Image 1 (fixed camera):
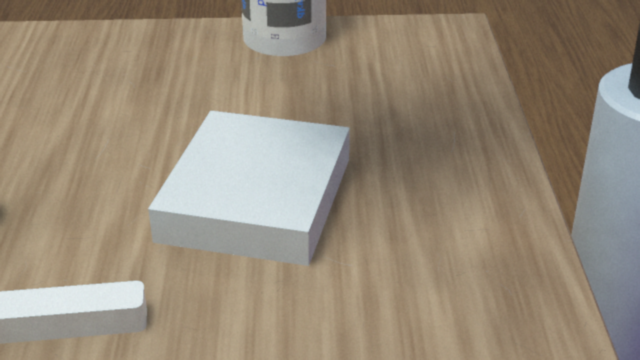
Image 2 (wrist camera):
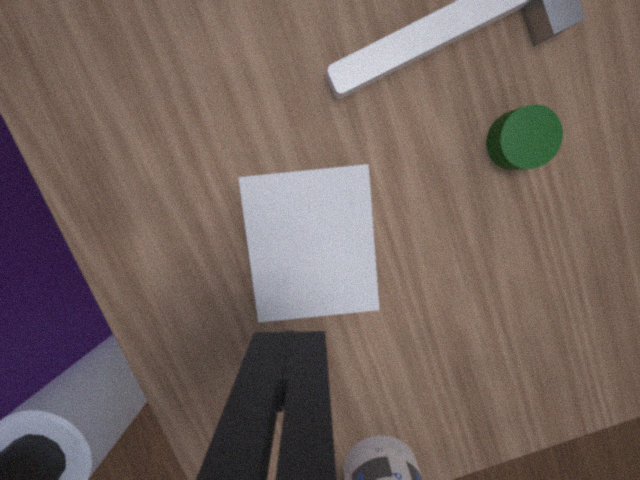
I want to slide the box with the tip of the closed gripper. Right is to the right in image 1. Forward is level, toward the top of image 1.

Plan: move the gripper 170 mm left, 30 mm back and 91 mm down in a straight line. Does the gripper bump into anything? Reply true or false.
false
